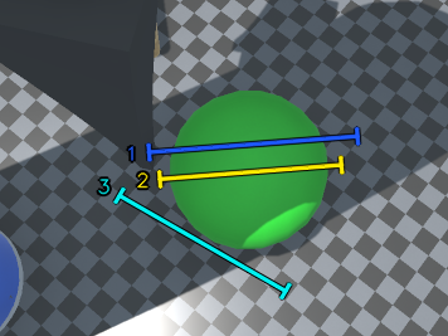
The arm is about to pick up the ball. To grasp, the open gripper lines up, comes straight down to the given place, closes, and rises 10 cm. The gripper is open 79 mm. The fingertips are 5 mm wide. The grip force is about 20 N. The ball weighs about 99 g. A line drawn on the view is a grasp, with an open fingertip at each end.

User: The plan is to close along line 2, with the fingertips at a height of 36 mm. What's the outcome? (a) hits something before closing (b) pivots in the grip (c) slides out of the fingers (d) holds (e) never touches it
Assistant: d
